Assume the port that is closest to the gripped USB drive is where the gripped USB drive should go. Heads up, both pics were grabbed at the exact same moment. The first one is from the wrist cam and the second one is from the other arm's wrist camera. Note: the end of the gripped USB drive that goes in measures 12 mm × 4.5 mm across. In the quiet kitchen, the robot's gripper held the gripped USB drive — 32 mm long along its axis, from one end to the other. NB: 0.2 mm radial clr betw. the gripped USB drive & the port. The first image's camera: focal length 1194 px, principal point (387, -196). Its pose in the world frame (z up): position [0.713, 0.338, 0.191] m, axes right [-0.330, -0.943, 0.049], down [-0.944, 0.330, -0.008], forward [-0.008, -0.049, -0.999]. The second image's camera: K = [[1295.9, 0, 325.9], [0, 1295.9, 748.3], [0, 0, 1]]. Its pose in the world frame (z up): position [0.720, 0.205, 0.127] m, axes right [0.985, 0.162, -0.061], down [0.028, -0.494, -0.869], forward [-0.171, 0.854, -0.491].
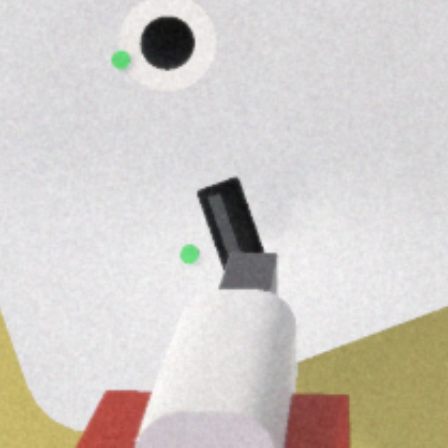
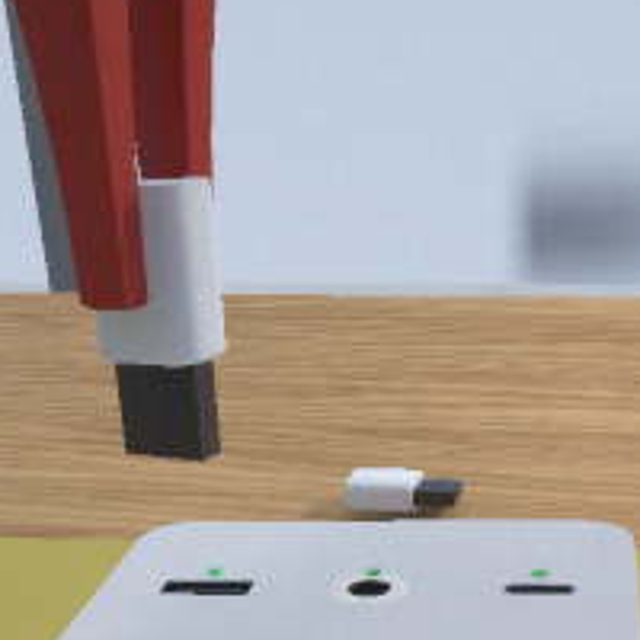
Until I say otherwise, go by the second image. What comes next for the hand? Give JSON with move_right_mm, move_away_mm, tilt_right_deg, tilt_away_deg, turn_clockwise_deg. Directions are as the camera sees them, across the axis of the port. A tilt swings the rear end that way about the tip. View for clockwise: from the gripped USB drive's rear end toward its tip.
{"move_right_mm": 2.3, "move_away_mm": 2.1, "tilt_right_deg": -1, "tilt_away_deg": -2, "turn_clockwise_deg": -21}
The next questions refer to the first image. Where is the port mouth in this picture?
(235, 236)
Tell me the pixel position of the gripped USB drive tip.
(252, 316)
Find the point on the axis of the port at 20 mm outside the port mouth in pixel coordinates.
(218, 314)
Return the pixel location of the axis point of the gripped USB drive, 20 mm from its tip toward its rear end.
(225, 431)
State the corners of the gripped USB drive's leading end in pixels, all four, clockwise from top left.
(229, 251), (278, 252), (275, 381), (226, 381)
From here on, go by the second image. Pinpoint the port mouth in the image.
(206, 587)
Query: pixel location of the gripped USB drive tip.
(173, 454)
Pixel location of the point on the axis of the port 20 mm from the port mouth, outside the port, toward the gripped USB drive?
(190, 442)
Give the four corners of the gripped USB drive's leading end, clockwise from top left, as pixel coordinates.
(124, 454), (146, 446), (222, 453), (202, 462)
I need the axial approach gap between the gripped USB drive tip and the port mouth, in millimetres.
19.3 mm
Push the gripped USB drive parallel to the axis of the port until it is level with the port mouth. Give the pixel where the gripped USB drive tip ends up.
(190, 595)
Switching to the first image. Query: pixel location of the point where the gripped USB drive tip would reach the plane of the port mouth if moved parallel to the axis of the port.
(264, 241)
